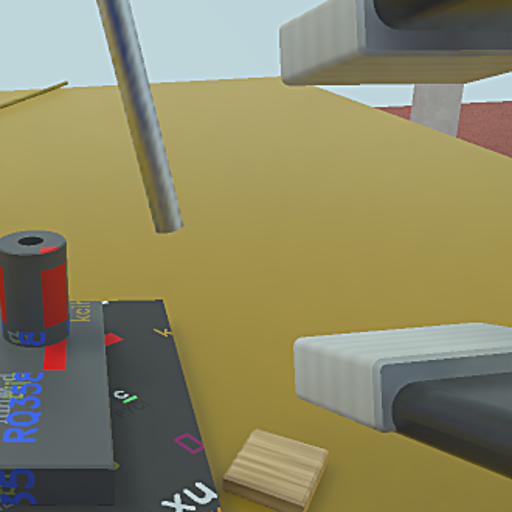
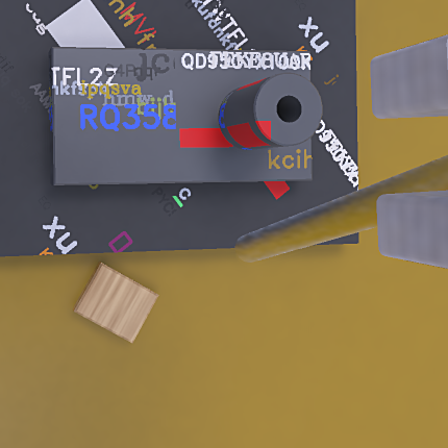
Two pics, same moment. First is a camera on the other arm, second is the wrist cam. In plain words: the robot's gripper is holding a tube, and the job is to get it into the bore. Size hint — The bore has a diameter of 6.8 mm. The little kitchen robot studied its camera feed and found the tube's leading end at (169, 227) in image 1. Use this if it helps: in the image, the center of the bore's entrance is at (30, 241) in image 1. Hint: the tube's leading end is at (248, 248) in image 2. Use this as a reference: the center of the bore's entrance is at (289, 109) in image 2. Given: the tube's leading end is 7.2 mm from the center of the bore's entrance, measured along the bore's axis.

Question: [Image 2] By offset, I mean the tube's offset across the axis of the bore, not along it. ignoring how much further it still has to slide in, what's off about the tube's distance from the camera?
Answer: it's too close
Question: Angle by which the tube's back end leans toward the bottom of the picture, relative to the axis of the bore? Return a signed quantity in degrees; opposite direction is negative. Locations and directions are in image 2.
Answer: -13
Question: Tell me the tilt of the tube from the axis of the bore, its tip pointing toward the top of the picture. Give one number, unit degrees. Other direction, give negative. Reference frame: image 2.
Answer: -13
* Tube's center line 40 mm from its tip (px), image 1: (126, 56)
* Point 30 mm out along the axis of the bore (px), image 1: (23, 125)
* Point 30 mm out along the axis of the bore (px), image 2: (354, 94)
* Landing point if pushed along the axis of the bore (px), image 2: (237, 245)
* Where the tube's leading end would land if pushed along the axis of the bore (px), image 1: (169, 256)
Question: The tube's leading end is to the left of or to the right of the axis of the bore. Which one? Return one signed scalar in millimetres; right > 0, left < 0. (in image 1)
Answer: 33.7
